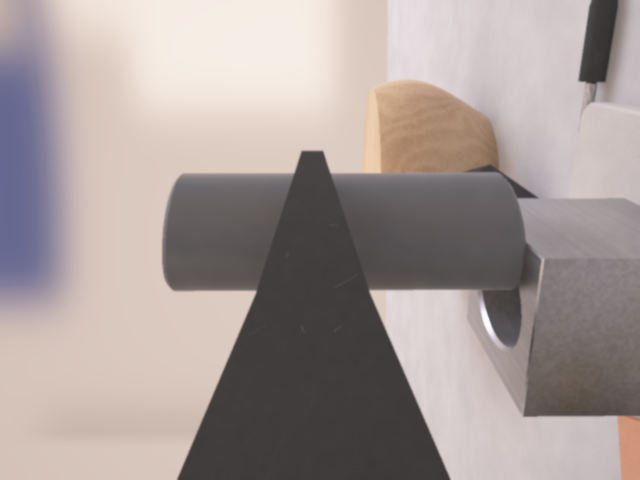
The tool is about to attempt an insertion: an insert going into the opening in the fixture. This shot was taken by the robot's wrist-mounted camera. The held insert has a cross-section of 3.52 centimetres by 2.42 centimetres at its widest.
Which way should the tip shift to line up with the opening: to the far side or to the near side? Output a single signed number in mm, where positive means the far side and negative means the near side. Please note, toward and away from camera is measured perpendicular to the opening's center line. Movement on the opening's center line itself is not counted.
8.2
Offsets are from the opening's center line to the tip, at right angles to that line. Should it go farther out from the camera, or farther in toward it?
Farther out from the camera, 8.2 mm.
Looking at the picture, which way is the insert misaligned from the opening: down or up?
Up
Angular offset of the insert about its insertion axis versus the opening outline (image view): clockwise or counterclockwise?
clockwise
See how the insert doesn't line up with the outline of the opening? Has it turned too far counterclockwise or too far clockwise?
clockwise
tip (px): (505, 229)
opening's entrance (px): (496, 295)
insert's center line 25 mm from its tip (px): (407, 229)
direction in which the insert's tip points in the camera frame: [1.00, 0.00, 0.01]
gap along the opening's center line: 0.1 mm
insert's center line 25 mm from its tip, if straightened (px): (407, 229)
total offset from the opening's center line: 19.1 mm
